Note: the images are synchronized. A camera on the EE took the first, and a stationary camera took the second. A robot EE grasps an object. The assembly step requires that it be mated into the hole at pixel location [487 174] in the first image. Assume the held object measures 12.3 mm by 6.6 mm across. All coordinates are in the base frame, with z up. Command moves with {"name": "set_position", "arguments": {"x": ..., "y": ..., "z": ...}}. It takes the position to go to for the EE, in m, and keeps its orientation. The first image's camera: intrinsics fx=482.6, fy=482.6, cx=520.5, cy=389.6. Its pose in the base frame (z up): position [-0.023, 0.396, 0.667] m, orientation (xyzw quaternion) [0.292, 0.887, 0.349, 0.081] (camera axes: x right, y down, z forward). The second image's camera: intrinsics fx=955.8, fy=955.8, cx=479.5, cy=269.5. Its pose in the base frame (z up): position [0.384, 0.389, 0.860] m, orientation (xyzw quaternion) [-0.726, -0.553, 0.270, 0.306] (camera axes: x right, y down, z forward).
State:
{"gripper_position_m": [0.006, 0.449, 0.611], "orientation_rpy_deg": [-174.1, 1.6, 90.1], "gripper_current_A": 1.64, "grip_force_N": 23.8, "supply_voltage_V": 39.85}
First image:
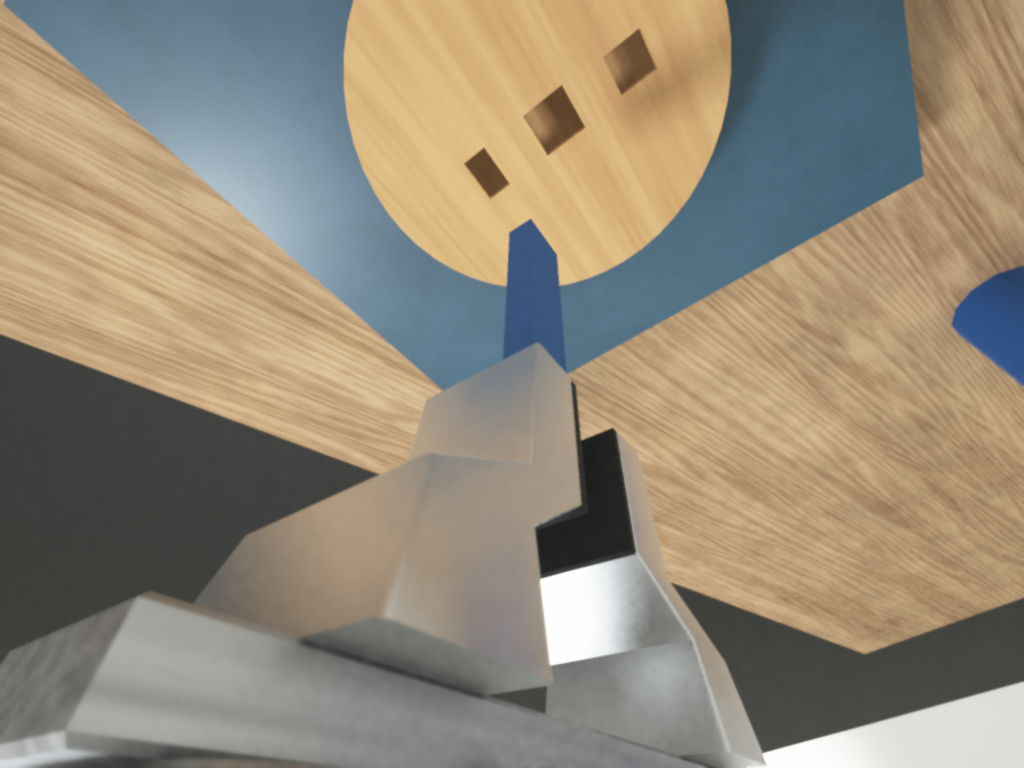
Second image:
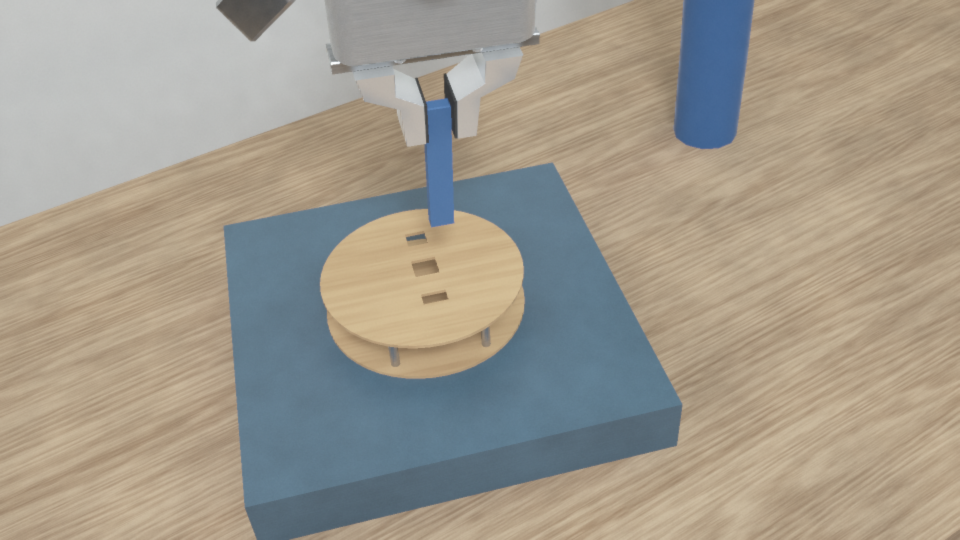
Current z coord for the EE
0.611
